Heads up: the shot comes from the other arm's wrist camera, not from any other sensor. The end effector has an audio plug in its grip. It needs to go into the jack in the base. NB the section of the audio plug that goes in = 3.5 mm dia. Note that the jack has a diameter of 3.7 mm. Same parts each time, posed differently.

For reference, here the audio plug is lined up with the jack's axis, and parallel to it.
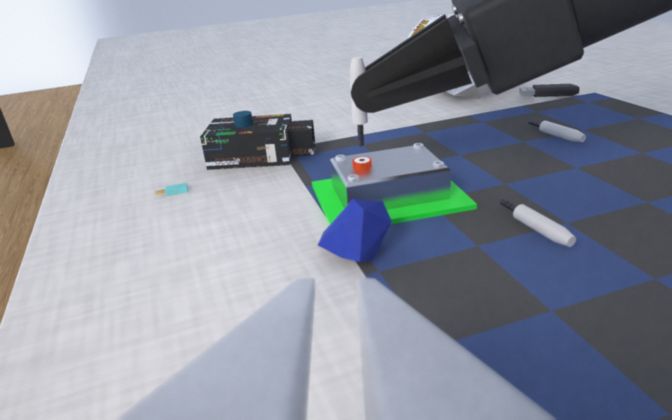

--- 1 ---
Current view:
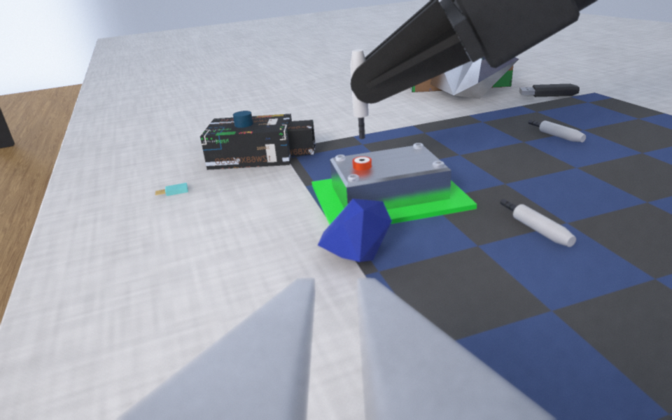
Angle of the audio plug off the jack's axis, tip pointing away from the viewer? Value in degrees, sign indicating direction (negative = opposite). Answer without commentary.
1
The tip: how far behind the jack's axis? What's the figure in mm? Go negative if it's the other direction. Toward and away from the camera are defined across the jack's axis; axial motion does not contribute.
3.0
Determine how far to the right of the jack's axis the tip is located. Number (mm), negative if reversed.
0.7
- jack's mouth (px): (362, 160)
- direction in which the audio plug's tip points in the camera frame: [0.08, 0.87, 0.48]

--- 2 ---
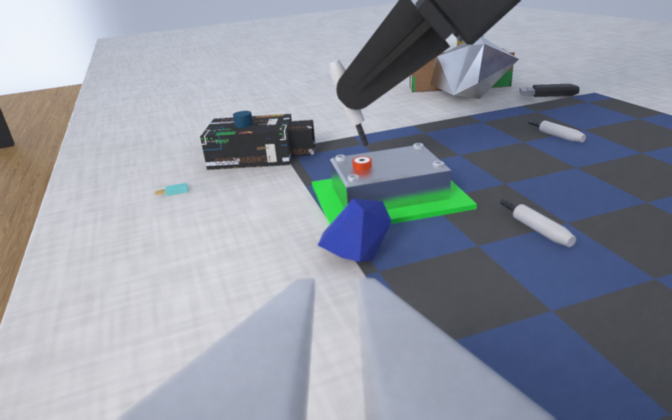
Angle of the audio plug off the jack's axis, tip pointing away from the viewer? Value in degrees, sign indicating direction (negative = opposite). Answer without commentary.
-6
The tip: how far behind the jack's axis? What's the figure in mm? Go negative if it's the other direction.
-2.4
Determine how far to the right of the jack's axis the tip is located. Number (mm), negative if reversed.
2.8
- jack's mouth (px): (362, 160)
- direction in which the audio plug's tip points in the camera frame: [0.37, 0.87, 0.33]

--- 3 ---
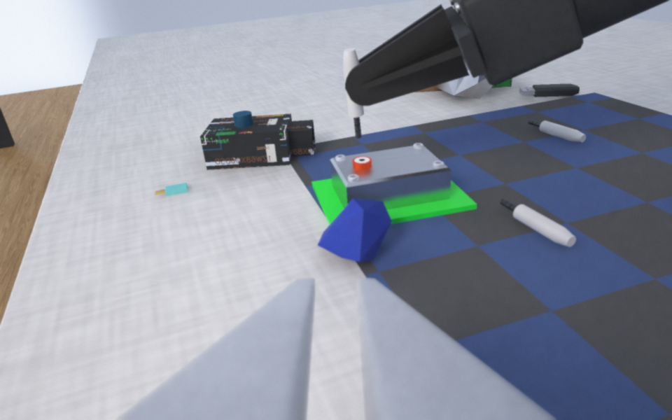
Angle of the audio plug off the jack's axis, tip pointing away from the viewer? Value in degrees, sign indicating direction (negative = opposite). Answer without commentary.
5
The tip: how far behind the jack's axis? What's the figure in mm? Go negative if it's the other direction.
-1.2
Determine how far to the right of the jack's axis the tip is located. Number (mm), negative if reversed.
-1.2
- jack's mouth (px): (362, 160)
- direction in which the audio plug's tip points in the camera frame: [0.12, 0.83, 0.54]

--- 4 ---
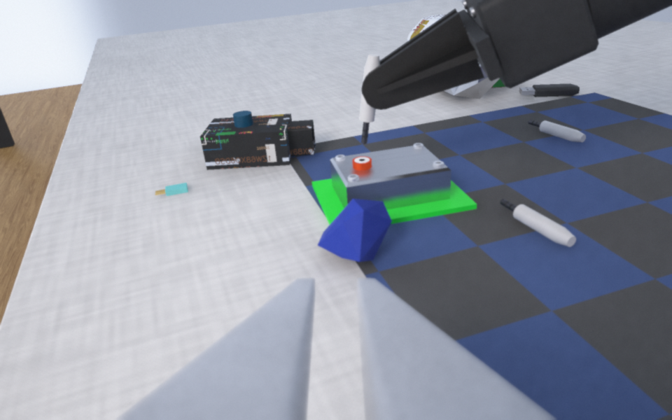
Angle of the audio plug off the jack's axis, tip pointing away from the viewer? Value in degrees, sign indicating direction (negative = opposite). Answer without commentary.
1
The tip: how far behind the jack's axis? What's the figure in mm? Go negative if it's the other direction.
-0.1
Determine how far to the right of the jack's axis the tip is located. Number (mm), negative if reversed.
1.6
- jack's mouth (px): (362, 160)
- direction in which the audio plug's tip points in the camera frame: [-0.08, 0.87, 0.48]
